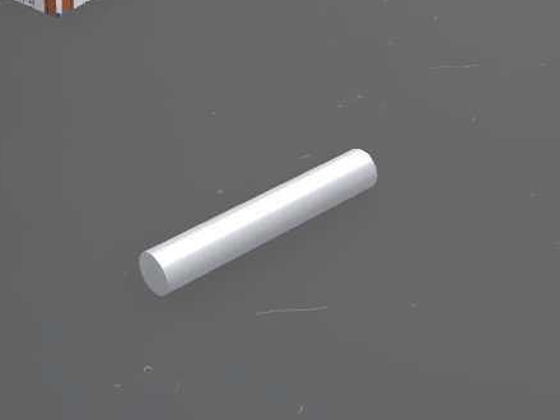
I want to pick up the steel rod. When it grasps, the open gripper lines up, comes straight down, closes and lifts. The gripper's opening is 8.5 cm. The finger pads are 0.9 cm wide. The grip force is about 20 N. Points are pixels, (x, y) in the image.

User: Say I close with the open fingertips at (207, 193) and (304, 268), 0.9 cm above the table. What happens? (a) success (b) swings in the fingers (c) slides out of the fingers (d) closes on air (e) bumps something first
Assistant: a
